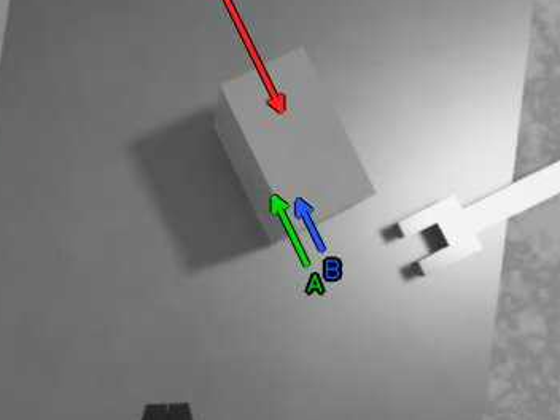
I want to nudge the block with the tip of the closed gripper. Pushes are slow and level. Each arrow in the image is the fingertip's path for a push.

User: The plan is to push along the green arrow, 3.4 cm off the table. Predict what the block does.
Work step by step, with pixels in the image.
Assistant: The push goes from (306, 264) to (274, 197).
In the image, it goes mostly up.
The center of mass is at (286, 155).
The push's line passes left of the center of mass.
Pushing up, left of the center of mass, turns it clockwise.
Answer: It slides, and turns clockwise by about 20° (seen from above).
